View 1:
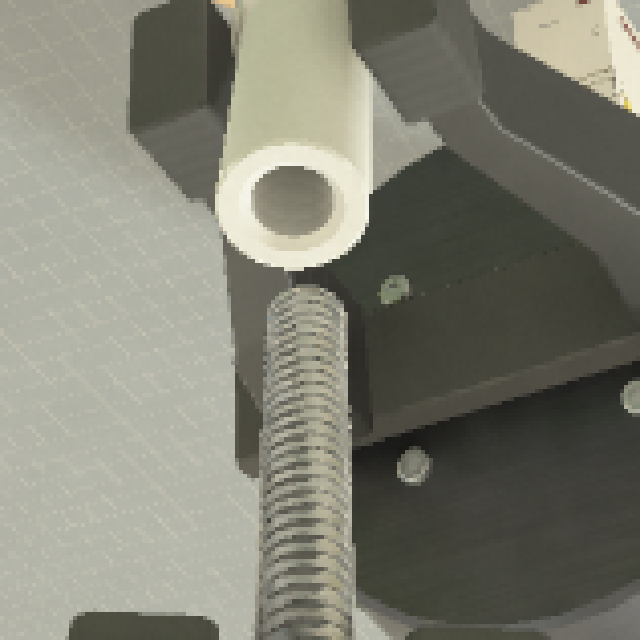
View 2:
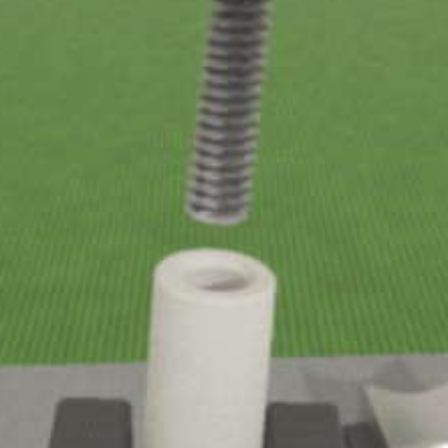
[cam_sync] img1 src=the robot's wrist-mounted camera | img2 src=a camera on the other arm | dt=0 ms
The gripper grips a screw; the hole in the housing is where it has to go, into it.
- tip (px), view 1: (306, 315)
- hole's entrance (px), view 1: (292, 207)
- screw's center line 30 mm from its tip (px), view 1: (305, 546)
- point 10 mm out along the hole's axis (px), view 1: (286, 266)
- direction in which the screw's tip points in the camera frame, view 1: [-0.03, -0.39, 0.92]
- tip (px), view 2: (216, 213)
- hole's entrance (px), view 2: (215, 272)
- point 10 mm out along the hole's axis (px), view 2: (220, 199)
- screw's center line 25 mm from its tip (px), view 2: (239, 12)
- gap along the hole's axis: 0.0102 m
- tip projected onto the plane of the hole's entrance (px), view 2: (210, 293)
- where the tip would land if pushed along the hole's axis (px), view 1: (310, 253)
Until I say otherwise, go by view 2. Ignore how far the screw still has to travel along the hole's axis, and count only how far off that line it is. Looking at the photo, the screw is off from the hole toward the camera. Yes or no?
Yes
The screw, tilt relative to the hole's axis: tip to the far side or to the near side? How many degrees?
0°
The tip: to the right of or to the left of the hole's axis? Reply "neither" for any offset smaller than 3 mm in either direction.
neither
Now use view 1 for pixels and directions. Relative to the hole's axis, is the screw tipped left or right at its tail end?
right
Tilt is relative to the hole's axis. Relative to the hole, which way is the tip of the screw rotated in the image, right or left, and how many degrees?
Left, 2 degrees
